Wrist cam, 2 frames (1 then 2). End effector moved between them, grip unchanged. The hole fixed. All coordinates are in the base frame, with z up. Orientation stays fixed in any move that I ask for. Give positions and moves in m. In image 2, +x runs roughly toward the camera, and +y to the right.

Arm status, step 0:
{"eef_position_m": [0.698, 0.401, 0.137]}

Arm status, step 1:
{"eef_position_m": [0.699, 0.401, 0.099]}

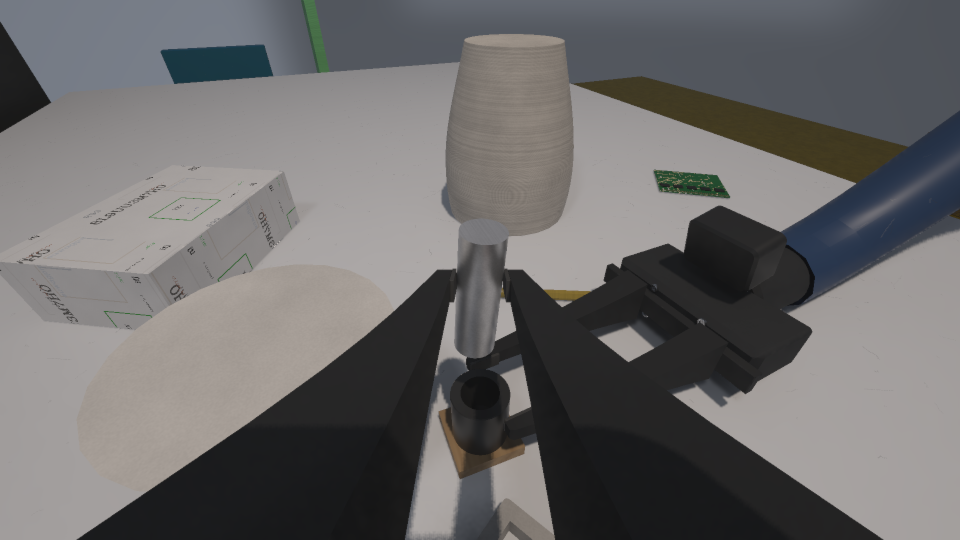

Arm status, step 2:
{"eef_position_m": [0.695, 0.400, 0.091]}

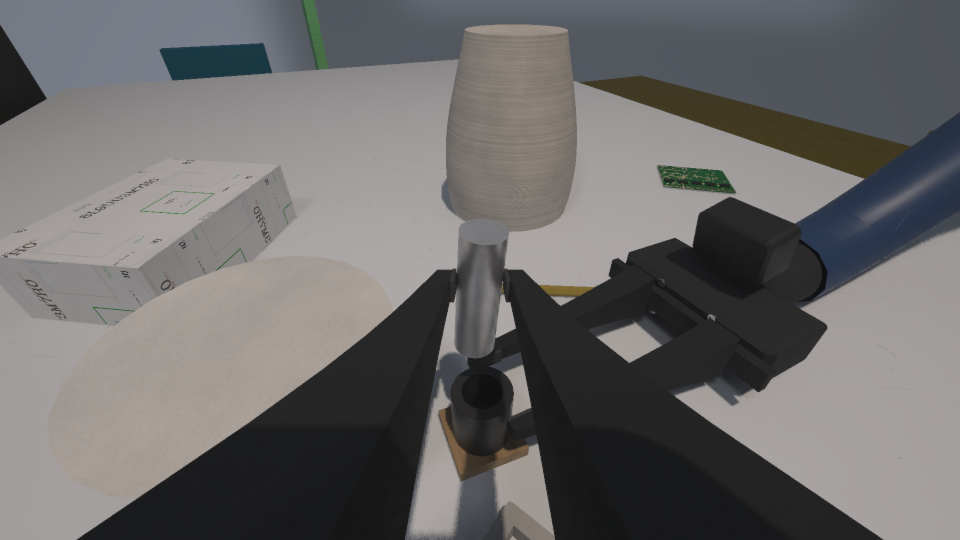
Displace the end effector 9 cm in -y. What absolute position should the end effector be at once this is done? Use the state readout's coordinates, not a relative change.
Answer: [0.695, 0.310, 0.091]

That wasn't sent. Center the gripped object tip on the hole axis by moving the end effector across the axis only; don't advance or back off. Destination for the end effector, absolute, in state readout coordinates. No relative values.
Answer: [0.705, 0.403, 0.091]

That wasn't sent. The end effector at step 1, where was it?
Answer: [0.699, 0.401, 0.099]
